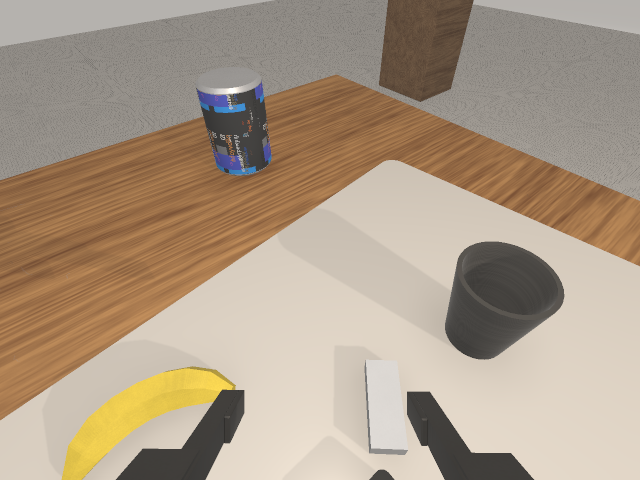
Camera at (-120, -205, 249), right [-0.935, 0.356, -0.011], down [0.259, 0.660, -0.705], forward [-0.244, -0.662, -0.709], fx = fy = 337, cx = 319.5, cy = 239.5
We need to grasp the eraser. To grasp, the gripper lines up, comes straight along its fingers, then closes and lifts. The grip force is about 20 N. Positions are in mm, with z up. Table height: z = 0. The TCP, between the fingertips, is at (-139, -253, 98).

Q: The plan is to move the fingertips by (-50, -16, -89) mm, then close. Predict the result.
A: It's held firmly, and lifts cleanly.
